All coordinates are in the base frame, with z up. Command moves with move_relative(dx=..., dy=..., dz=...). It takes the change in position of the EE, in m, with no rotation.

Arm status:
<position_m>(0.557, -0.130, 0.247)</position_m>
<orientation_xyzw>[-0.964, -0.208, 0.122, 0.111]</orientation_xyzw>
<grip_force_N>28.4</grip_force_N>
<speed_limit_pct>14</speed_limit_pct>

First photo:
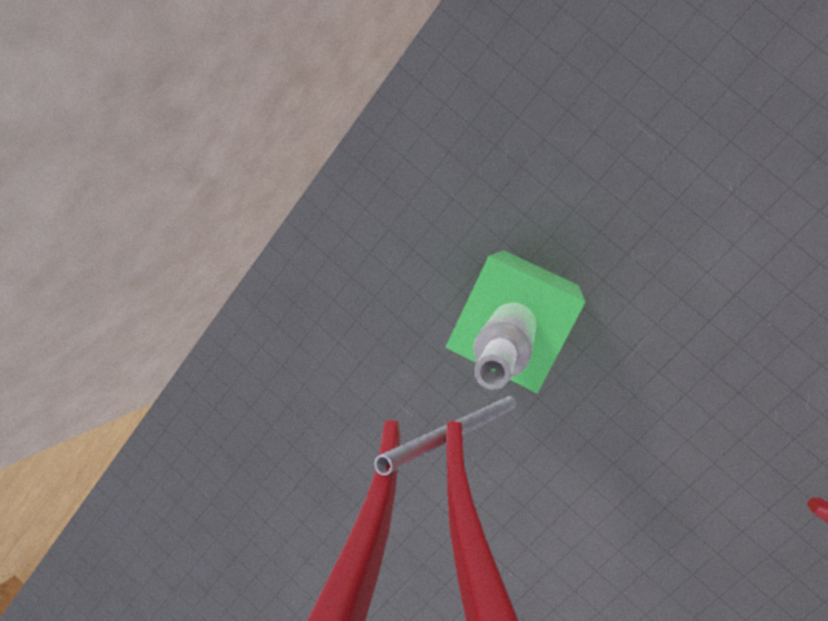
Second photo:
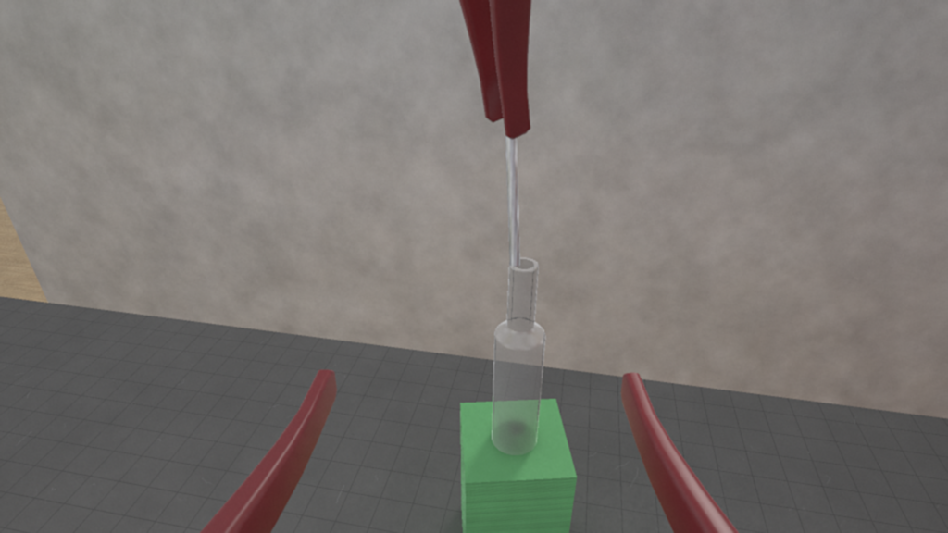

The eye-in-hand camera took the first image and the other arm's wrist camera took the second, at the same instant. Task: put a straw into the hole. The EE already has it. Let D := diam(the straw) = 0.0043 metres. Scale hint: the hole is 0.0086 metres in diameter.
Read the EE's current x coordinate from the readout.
0.557
